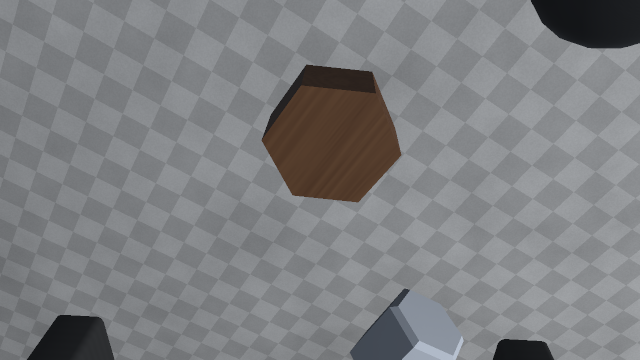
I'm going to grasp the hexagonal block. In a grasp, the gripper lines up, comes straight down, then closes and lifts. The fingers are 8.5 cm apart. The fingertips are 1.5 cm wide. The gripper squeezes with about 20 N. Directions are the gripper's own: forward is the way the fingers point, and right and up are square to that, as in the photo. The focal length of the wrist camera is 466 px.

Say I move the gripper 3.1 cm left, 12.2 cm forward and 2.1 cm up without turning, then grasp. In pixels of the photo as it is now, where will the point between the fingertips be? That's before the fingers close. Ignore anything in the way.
(251, 83)

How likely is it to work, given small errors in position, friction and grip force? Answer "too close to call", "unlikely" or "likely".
unlikely

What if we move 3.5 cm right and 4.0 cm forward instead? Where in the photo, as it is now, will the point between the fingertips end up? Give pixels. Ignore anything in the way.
(426, 248)

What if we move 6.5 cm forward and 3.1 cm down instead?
(312, 269)

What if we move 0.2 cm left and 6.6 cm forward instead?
(310, 196)

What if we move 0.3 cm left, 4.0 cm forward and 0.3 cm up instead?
(299, 235)

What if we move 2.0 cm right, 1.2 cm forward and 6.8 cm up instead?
(421, 33)

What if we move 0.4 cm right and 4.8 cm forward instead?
(324, 228)

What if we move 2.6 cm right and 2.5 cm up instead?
(430, 275)
